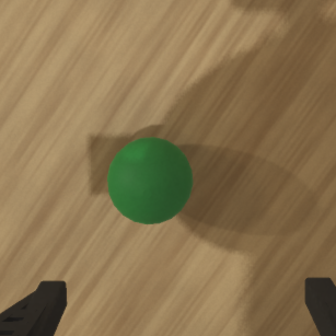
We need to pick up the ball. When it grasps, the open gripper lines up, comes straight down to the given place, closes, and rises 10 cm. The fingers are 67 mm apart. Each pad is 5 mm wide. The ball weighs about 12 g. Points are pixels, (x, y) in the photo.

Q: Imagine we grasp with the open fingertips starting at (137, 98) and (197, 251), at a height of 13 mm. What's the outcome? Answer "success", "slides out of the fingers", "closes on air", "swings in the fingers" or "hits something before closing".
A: success
